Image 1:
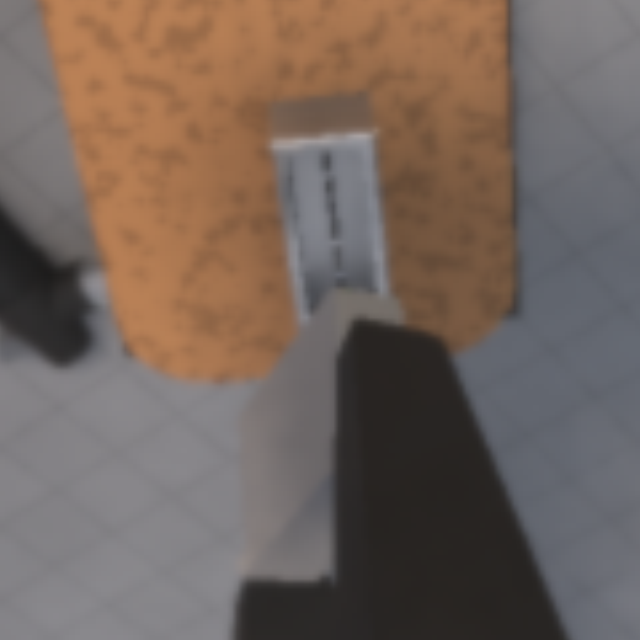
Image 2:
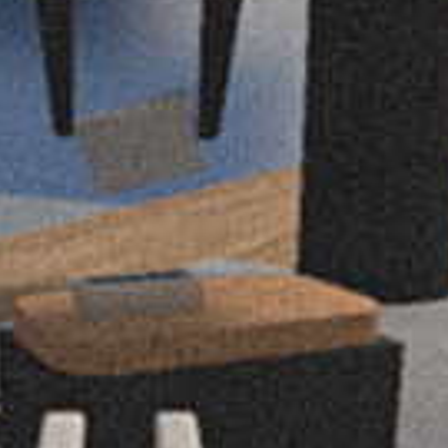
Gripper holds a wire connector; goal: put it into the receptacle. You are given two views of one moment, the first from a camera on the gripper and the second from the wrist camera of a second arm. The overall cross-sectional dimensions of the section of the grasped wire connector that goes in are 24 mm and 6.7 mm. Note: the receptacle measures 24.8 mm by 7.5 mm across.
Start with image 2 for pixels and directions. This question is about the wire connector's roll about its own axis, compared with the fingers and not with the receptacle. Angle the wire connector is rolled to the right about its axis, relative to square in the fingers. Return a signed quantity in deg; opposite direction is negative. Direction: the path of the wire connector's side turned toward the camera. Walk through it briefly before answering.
Across its leading end, its midline runs from (98, 195) to (205, 165)
Square in the fingers, that would run from (98, 195) to (205, 164)
So it's rolled about 2° to the left
=> -2
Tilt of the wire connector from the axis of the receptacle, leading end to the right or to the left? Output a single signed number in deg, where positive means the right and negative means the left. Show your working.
Leading end at (151, 180)
10 mm back along its center line: (138, 136)
If it were straight, that would be at (152, 133)
The difference has a component of 13.4 px to the left
At about 4.7 px/mm, that's 13.4 / 4.7 = 2.9 mm
Its tail end leans asin(2.9 / 10) = 17° that way, so its leading end points to the right
=> 17
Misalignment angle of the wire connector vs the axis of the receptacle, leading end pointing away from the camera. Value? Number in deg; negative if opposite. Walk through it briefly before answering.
If it were straight, the wire connector would be seen about 83° from end-on
It's seen about 76° from end-on
Its tail end leans 83 - 76 = 7° nearer to the camera, so its leading end points further from the camera
=> 7
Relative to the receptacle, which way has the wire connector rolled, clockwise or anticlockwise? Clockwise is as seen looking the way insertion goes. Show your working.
Across its leading end, its midline runs from (98, 195) to (205, 165)
Matched to the receptacle, that would run from (102, 200) to (198, 160)
So it's rolled about 27° clockwise
=> clockwise
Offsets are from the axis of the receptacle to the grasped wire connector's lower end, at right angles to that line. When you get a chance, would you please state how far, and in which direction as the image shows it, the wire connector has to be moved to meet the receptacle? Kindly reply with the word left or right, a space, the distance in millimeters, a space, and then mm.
left 2.6 mm
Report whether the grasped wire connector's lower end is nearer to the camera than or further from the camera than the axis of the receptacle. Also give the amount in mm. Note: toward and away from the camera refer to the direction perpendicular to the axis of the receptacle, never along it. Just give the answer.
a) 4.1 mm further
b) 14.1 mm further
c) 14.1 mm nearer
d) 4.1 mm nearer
a
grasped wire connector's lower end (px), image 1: (314, 359)
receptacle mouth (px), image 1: (336, 251)
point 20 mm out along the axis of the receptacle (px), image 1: (347, 385)
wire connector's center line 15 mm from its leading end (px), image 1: (327, 508)
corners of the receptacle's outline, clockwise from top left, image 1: (285, 155), (362, 146), (382, 339), (312, 347)
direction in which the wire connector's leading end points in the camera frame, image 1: [-0.09, -0.87, 0.49]
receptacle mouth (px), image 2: (138, 277)
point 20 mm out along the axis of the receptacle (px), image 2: (139, 185)
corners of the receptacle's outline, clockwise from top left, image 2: (79, 278), (181, 270), (196, 276), (91, 285)
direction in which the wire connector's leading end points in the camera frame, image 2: [0.28, 0.88, 0.38]
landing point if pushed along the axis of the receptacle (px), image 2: (150, 273)
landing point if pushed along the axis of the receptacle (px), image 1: (306, 222)
